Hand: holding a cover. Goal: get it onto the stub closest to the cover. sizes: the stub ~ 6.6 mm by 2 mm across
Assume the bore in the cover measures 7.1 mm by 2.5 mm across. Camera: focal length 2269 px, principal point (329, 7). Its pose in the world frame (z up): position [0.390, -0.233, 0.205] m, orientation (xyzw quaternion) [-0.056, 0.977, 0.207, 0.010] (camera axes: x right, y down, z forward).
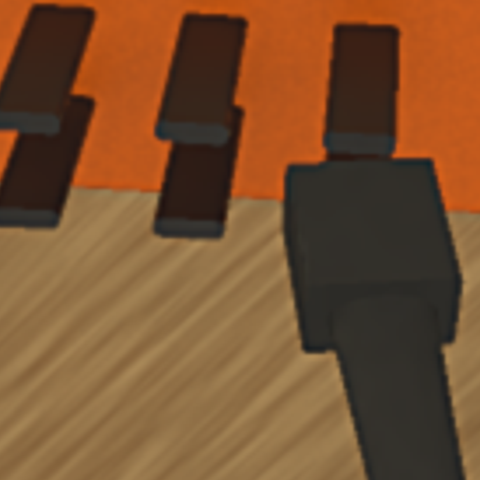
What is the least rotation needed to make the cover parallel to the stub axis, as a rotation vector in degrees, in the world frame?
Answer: [14, 12, 0]

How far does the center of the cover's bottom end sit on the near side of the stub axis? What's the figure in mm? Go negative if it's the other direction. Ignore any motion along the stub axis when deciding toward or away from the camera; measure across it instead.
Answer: 1.9

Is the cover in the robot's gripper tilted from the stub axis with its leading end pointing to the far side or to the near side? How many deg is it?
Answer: Near side, 15.0 degrees

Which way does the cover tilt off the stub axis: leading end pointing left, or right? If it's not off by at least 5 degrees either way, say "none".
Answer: Left

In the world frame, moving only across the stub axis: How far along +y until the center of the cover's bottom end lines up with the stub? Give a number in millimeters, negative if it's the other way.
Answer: 1.9

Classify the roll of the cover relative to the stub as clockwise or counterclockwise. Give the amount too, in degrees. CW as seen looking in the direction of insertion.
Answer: 0.0 degrees

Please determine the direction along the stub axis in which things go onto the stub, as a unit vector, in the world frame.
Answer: [0.00, 0.00, -1.00]

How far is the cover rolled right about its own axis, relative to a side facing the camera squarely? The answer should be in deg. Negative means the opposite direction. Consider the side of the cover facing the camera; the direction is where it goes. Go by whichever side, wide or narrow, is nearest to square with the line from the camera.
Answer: 12.5
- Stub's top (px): (359, 143)
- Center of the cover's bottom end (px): (356, 191)
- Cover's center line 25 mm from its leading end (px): (404, 423)
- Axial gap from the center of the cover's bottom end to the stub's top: 12.4 mm
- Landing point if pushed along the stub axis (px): (360, 124)
